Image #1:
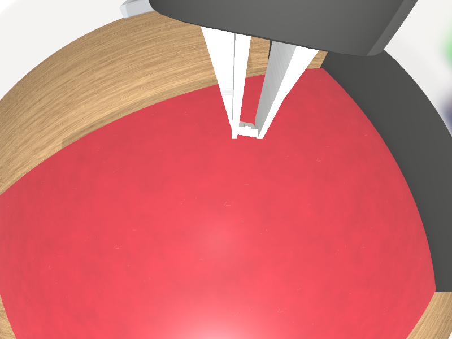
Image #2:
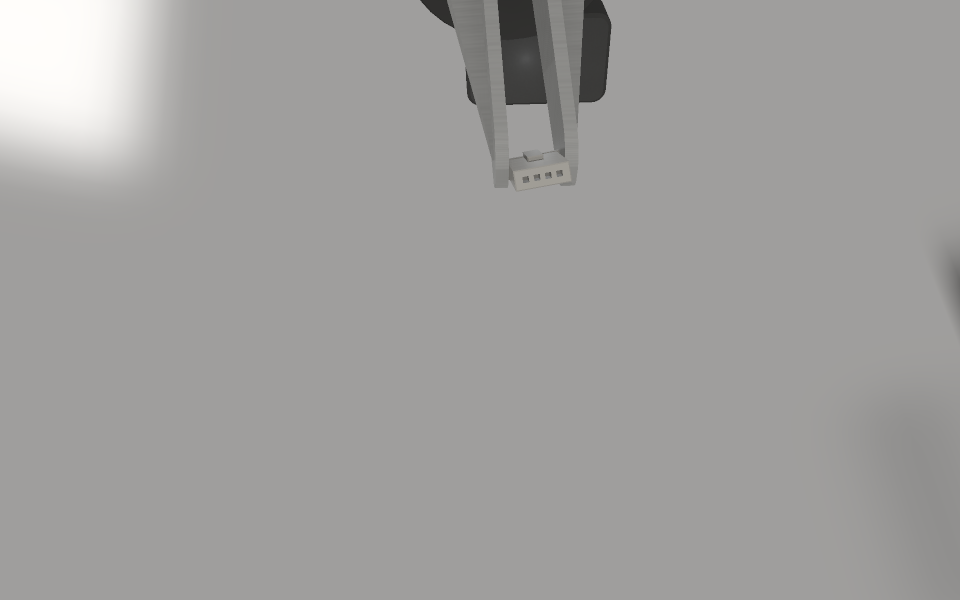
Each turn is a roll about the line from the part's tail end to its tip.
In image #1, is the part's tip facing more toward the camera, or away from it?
Away

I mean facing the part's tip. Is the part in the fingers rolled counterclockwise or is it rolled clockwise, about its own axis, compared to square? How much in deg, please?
Counterclockwise, 8.5°

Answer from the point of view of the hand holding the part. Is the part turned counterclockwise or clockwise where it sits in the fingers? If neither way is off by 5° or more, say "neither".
Clockwise

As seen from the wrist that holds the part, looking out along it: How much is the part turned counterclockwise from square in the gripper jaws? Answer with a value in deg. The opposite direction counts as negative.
-8.5

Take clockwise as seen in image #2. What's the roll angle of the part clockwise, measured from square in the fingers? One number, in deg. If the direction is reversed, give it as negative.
-8.5
